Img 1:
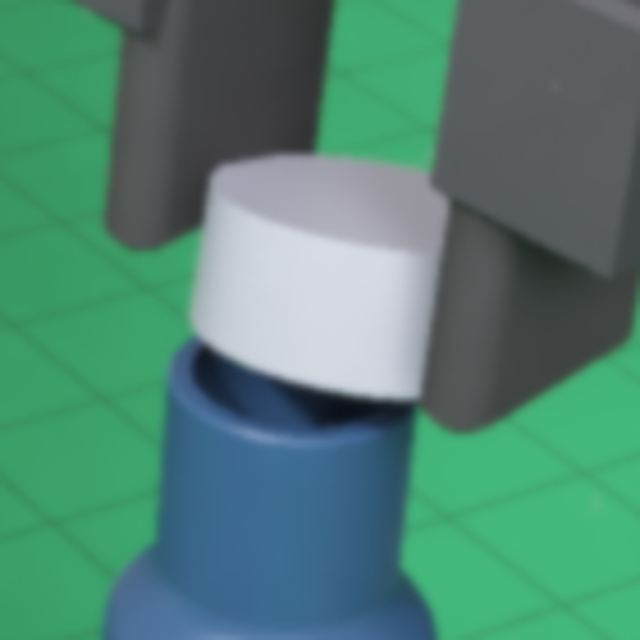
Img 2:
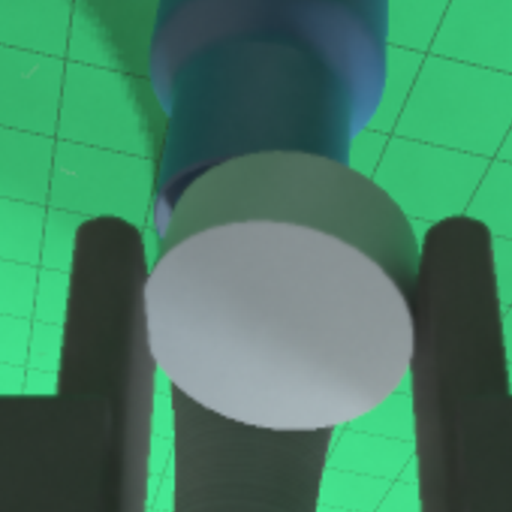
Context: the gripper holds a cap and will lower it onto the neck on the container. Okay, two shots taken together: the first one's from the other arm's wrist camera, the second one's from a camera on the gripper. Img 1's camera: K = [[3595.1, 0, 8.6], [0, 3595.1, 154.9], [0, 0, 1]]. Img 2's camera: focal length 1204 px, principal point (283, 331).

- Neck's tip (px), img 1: (294, 375)
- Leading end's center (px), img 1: (353, 344)
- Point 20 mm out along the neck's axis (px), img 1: (314, 161)
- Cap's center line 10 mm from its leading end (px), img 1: (372, 227)
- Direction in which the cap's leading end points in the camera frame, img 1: [-0.13, 0.96, 0.26]
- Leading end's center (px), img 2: (292, 258)
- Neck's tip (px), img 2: (248, 227)
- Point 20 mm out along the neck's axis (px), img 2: (231, 377)
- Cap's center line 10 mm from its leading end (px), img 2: (278, 319)
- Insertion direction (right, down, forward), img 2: [0.07, -0.80, 0.60]
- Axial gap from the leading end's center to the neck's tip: 5 mm
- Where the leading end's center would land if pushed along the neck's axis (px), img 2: (295, 224)
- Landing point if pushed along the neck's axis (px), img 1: (348, 395)
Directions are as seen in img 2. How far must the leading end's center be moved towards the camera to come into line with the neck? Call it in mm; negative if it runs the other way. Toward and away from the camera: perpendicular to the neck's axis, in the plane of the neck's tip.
-1
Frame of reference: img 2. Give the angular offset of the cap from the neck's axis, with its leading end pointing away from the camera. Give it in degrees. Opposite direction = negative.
11
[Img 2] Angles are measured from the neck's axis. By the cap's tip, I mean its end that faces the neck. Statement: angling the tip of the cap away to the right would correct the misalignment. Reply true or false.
false
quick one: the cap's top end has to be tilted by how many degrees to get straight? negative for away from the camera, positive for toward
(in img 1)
+12°
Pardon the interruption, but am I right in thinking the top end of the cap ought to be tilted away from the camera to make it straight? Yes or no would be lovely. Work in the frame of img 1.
No
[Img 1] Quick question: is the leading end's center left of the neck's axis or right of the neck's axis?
Right
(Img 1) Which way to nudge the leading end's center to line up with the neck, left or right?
Left
